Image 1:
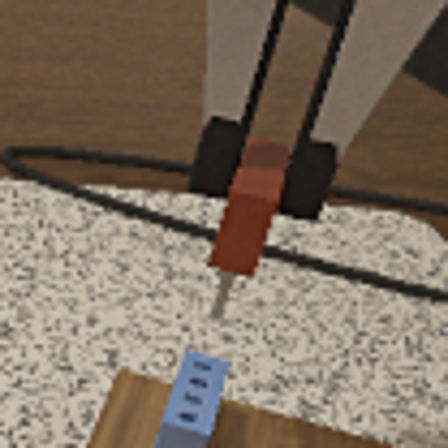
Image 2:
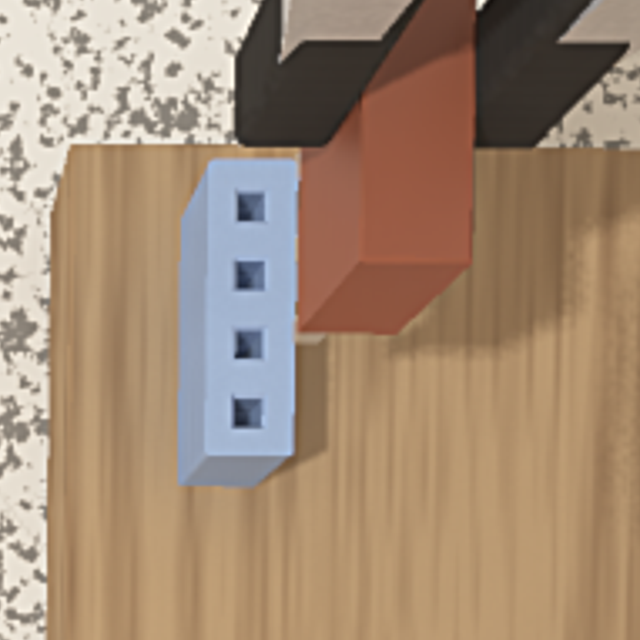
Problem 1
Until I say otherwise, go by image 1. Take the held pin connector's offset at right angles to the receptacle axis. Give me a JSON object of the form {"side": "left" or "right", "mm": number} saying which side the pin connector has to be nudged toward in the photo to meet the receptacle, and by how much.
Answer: {"side": "right", "mm": 1}
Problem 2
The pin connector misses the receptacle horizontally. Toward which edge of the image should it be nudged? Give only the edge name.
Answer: right
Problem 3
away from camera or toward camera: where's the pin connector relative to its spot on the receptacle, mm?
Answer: away from camera, 1 mm
